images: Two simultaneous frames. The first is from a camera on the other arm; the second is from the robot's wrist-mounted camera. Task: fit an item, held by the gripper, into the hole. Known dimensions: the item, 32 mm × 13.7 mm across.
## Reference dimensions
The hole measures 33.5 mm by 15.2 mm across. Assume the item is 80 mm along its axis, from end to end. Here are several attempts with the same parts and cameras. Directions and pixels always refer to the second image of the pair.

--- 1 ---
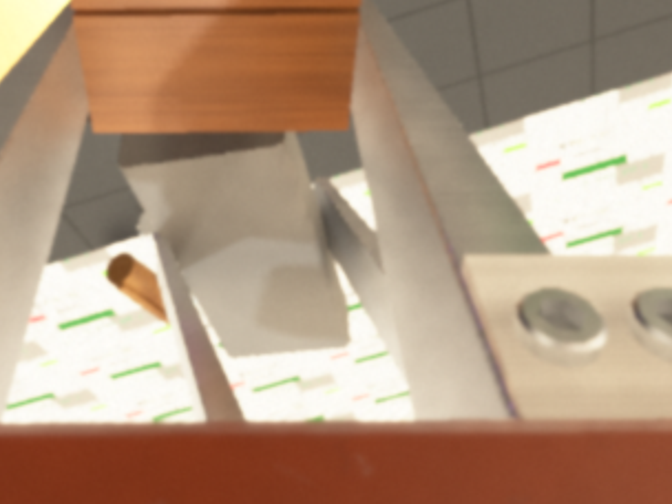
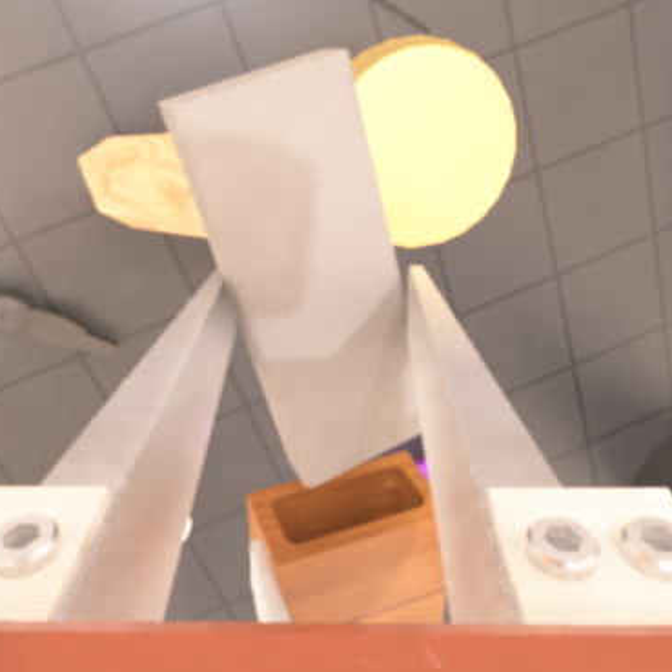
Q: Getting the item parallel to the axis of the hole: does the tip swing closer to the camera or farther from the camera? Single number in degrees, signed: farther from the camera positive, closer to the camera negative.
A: -1.0
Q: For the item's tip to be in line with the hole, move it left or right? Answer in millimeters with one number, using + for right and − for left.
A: -2.7
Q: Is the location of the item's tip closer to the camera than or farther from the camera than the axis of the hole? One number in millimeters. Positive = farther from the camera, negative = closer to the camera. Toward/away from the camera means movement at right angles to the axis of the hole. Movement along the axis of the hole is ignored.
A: 4.7
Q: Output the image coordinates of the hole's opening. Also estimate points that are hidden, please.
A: (348, 502)

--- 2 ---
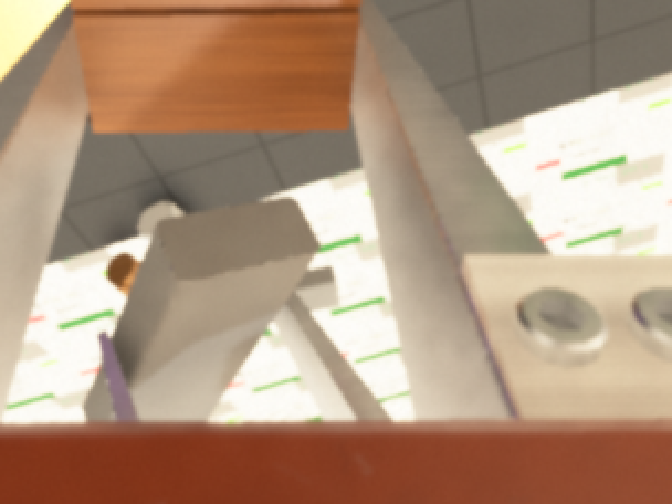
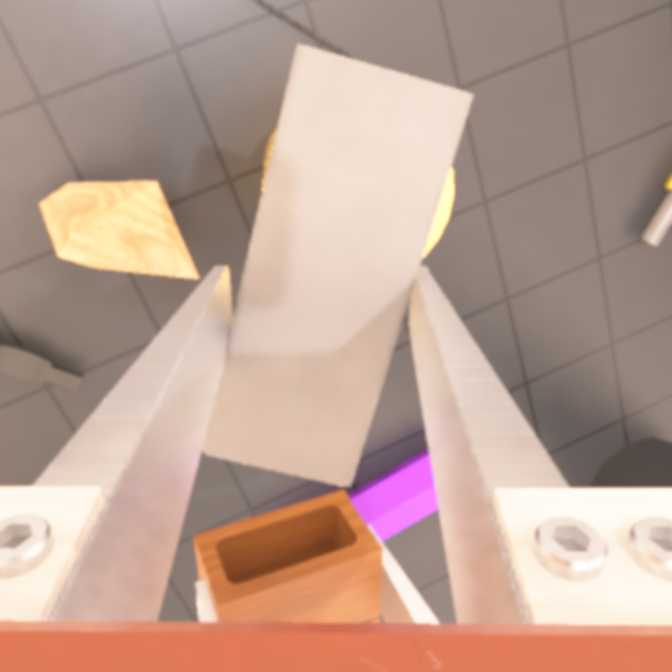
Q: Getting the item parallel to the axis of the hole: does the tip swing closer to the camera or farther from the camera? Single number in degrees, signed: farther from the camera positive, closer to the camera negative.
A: 8.5
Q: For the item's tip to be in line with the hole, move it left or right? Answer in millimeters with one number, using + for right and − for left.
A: 0.7
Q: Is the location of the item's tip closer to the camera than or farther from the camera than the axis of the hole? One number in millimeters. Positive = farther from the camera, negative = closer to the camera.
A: -7.2
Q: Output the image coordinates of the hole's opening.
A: (286, 542)
